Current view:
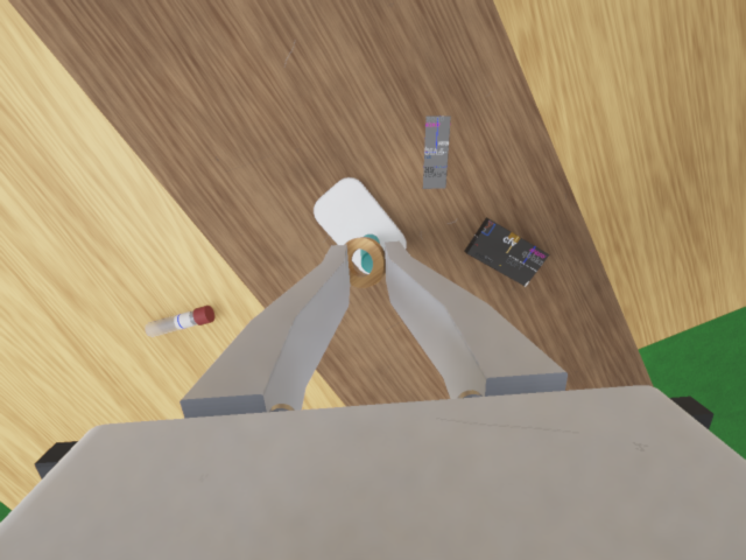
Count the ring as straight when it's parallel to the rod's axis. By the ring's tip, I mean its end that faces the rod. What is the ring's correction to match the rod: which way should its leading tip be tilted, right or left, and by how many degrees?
Left, 26 degrees
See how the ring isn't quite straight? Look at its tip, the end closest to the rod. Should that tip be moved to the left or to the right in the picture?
Left
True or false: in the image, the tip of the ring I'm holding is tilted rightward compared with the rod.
True
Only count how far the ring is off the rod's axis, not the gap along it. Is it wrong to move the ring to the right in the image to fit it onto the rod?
No
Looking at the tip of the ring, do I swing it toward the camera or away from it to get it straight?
Toward
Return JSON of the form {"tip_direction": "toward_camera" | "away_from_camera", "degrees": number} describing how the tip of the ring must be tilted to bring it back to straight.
{"tip_direction": "toward_camera", "degrees": 12}
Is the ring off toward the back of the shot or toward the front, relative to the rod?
Toward the front
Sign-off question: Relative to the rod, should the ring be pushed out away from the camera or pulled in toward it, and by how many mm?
Out away from the camera, 6.8 mm
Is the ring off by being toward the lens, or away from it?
Toward the lens, 6.8 mm.
